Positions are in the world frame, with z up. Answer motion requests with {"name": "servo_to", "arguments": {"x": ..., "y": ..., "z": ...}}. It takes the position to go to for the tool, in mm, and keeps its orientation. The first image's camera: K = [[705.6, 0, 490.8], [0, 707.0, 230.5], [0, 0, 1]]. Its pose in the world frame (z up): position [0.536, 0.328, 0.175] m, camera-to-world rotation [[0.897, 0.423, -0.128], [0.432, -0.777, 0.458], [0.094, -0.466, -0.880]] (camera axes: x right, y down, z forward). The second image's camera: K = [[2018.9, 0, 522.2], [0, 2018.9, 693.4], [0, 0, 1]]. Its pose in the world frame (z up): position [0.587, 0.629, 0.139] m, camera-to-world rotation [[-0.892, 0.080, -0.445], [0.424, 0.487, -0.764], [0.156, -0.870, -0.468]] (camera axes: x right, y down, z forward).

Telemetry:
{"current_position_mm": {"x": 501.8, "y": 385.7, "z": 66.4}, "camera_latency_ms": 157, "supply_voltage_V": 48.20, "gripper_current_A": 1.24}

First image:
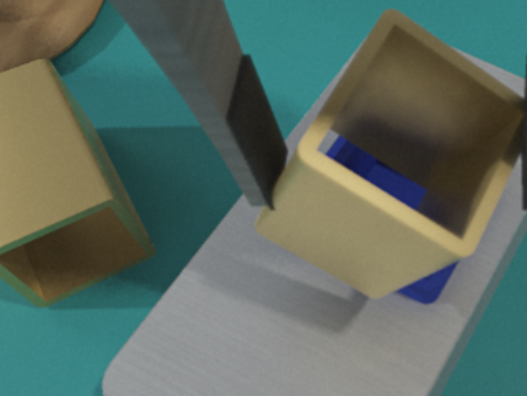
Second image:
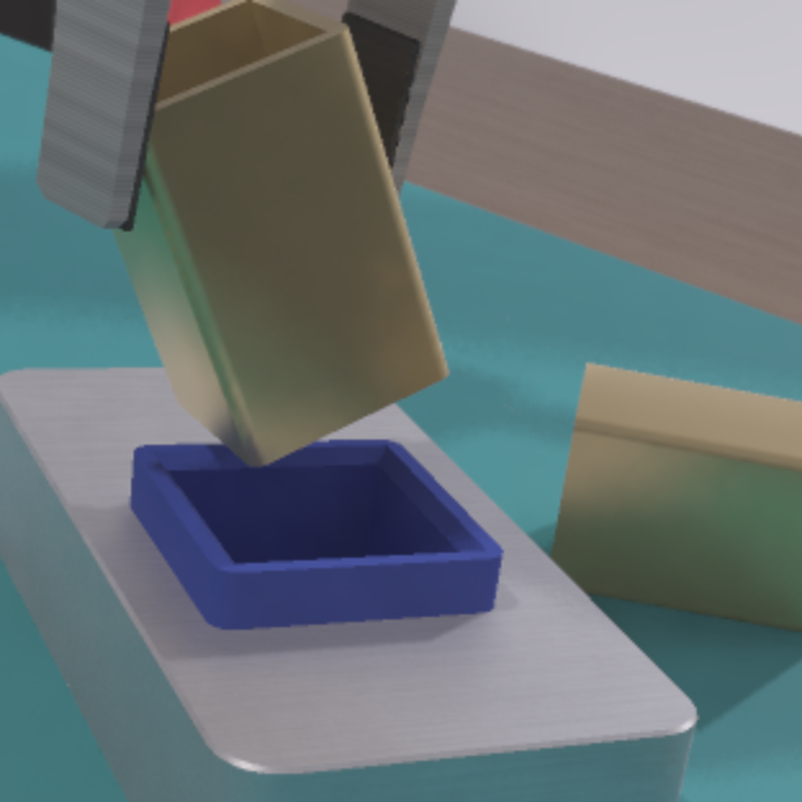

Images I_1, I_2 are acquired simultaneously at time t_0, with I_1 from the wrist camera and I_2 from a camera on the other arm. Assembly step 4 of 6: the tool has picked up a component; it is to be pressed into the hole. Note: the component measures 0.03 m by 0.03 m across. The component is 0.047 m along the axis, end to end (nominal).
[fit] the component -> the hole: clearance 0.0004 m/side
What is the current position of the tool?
{"x": 501.8, "y": 385.7, "z": 66.4}
